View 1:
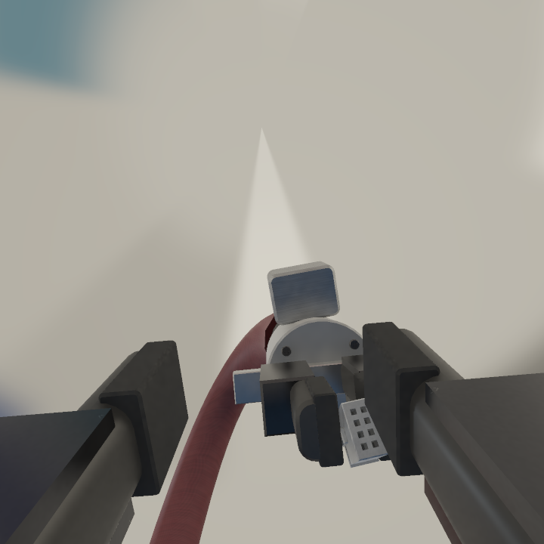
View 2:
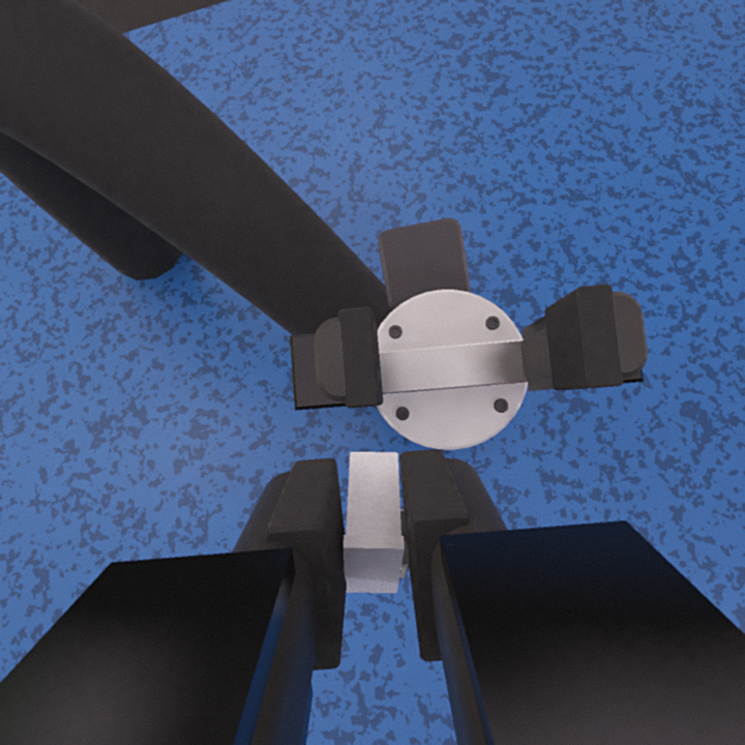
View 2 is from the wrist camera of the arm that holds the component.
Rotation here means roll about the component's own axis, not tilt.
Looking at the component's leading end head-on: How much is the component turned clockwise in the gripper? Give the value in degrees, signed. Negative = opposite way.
-6
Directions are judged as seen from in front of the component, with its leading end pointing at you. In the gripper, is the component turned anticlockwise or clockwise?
Anticlockwise
